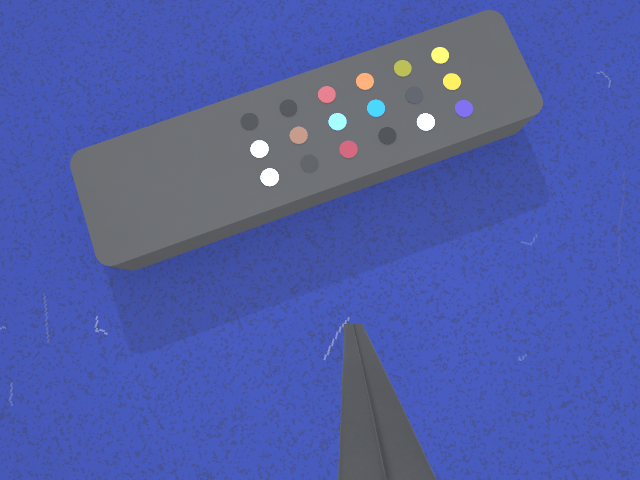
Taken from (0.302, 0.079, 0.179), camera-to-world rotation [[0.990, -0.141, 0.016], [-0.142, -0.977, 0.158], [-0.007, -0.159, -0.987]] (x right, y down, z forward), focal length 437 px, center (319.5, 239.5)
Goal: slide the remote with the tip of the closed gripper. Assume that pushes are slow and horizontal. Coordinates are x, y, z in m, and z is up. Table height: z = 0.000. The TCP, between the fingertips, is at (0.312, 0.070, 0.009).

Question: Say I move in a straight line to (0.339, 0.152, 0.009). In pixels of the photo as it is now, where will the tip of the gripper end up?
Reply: (385, 120)

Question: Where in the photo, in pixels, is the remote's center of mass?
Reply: (309, 141)

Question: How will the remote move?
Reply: It slides, and turns counterclockwise by about 15° (seen from above).

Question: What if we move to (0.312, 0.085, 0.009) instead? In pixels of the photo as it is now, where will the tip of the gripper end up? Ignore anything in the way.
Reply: (347, 292)
